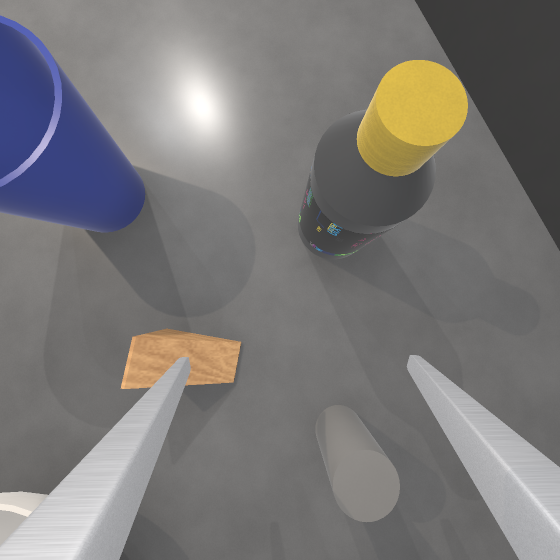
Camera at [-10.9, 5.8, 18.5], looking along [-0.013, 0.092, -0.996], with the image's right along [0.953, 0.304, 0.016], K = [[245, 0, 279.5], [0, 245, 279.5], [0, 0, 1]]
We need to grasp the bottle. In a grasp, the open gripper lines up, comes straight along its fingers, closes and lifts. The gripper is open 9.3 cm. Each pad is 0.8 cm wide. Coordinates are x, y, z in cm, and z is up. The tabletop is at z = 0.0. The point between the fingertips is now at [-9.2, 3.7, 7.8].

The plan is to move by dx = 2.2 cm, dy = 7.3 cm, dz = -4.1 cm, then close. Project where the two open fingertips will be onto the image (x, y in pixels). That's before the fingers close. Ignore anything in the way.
[287, 241] and [436, 241]

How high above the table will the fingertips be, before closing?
3.7 cm

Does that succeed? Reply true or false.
false

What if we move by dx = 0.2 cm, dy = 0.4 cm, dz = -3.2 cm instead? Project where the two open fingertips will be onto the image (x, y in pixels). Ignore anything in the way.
[216, 341] and [382, 340]

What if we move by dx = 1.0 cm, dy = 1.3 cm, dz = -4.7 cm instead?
[238, 328] and [388, 327]

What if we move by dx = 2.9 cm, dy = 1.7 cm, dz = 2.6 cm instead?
[265, 357] and [550, 355]

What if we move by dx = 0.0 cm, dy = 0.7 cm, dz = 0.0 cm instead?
[195, 346] and [412, 344]
